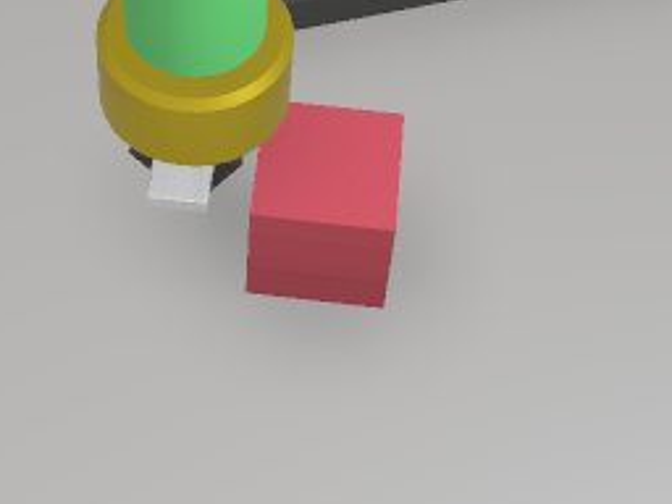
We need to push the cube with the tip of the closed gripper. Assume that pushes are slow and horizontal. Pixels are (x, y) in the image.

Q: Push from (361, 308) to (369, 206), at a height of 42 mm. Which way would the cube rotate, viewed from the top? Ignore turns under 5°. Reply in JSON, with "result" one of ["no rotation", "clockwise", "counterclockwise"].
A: {"result": "counterclockwise"}
